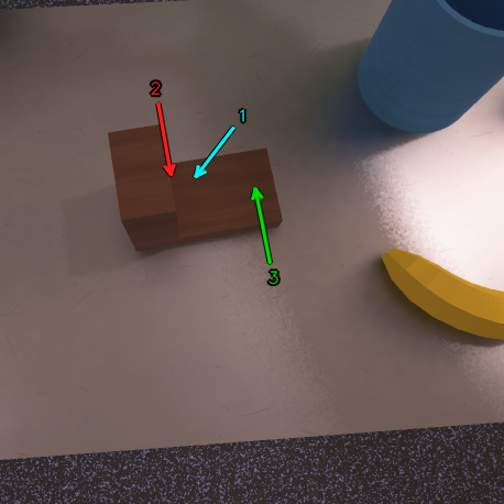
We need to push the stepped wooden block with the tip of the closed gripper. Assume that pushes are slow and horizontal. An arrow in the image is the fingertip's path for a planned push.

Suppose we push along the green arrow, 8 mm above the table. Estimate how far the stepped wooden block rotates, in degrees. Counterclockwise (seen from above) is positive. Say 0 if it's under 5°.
27
